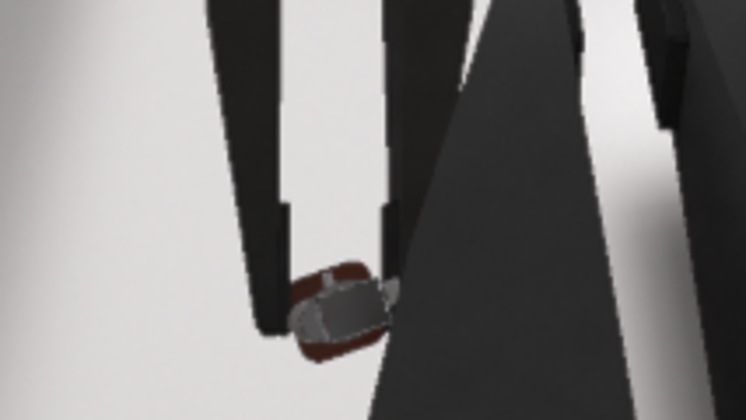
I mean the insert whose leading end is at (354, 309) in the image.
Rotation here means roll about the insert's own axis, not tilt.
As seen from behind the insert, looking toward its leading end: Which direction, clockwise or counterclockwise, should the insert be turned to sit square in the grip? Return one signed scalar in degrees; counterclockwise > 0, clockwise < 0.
17
